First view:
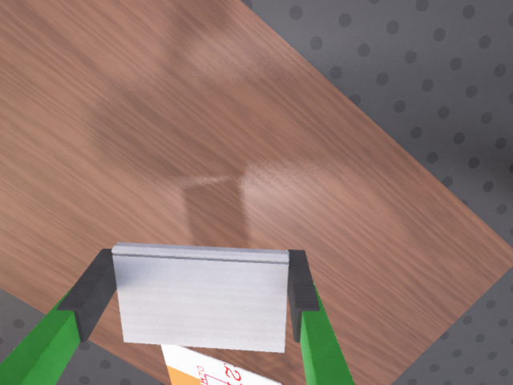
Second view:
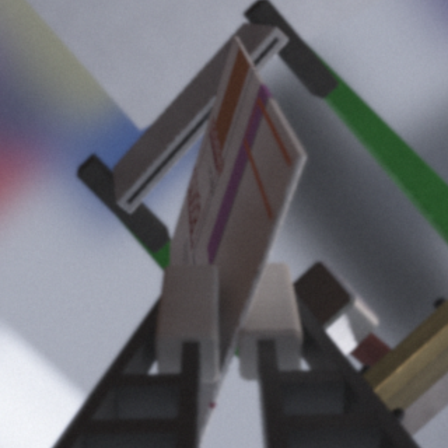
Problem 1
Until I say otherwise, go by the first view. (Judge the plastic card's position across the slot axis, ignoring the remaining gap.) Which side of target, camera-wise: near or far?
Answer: Near.
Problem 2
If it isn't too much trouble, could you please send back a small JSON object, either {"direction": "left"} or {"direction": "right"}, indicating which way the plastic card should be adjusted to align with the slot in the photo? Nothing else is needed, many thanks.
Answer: {"direction": "left"}
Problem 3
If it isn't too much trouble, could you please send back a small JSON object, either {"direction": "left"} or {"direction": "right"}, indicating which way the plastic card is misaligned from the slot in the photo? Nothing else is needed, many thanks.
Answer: {"direction": "right"}
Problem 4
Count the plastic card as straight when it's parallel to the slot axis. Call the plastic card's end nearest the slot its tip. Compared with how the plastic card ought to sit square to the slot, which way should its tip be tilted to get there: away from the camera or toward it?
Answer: Toward it
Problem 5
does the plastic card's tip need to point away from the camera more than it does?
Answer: no
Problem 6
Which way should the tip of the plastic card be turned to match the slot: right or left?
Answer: Right
